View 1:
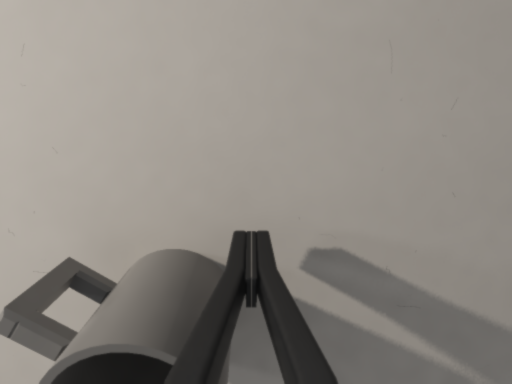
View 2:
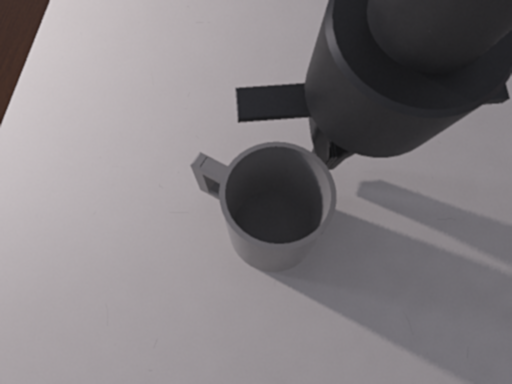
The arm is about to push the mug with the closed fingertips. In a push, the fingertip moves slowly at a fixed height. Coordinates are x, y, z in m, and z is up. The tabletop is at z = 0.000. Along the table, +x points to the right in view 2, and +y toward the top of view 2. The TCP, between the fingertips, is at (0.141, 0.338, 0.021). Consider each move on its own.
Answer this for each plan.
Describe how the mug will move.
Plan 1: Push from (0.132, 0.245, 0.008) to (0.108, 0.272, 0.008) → It slides along with almost no turn.
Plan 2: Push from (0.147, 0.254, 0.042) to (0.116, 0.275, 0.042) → It slides along with almost no turn.
